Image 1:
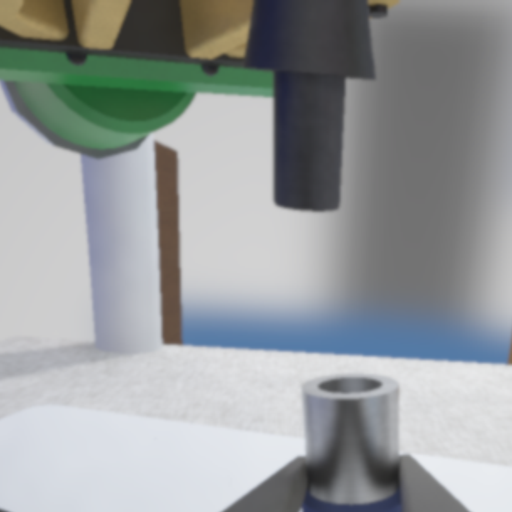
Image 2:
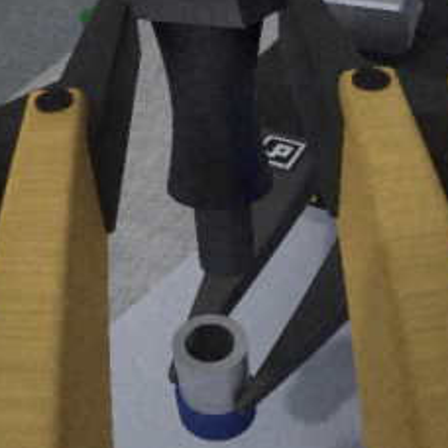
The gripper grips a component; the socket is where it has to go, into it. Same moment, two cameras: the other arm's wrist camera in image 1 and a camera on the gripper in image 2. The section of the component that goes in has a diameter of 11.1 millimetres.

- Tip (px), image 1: [306, 206]
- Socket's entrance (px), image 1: [350, 384]
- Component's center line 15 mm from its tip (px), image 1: [309, 103]
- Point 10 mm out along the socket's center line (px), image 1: [348, 330]
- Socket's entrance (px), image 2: [209, 342]
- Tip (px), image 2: [227, 263]
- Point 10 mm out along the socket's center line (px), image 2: [206, 317]
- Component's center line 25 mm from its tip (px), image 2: [218, 153]
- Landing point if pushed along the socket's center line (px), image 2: [233, 350]
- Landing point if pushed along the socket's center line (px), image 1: [316, 386]
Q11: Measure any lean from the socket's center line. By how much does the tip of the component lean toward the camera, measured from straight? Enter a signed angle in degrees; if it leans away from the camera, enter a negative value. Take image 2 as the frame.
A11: 10°
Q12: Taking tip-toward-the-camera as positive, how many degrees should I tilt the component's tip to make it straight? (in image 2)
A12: -10 degrees
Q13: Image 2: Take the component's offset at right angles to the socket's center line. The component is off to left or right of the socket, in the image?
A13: Right
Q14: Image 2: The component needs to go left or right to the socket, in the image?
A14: Left
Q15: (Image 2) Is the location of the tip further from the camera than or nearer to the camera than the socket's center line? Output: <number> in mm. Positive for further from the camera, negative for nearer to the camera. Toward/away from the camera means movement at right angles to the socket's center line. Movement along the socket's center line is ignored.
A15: -3.1
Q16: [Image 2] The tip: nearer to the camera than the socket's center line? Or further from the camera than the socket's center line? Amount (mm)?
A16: Nearer, 3.1 mm
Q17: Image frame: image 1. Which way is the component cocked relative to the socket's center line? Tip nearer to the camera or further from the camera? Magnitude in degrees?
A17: Further, 9°
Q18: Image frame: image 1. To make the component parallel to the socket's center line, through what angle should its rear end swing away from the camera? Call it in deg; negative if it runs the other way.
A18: 9
